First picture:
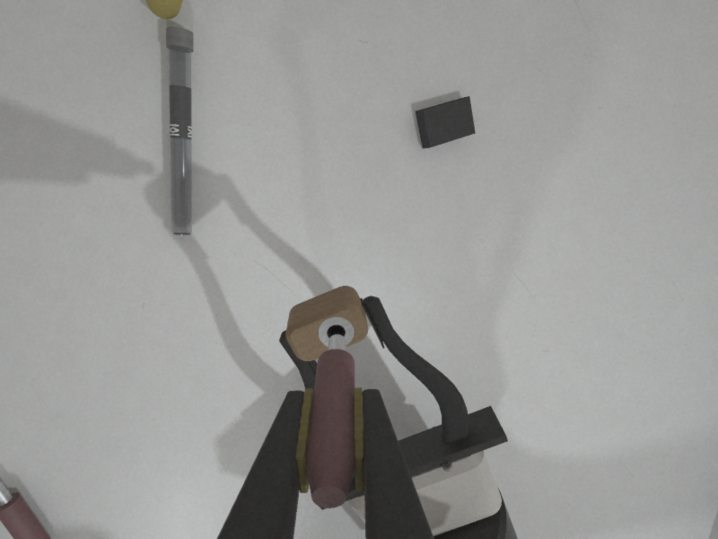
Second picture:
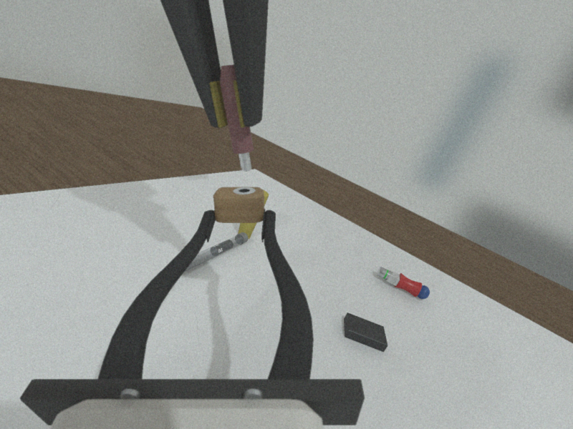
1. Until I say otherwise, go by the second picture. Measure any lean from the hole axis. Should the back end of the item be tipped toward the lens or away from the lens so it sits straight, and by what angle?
Away from the lens, 4.1°

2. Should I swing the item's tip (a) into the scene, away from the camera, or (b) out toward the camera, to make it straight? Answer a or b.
b

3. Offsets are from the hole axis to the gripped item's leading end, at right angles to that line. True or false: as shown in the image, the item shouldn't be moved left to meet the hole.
False

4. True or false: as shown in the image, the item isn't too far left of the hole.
True

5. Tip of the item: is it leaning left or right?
Right.

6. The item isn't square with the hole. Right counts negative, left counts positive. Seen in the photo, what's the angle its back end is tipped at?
6.4°

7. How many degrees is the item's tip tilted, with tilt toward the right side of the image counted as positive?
6.4°

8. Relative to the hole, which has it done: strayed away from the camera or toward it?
away
